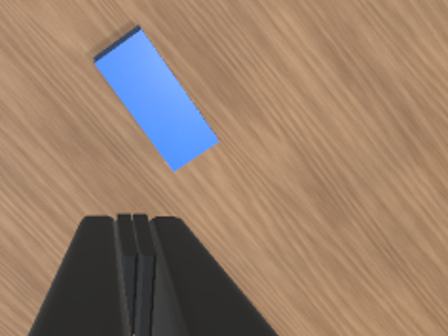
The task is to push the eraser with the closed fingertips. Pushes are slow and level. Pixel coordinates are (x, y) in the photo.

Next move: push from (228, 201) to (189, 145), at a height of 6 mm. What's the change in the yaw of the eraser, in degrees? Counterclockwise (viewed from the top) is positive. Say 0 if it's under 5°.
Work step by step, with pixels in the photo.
In the photo, it goes mostly up.
The center of mass is at (156, 99).
The push's line passes through the center of mass.
Pushing up, through the center of mass, slides it with almost no turn.
Answer: 0
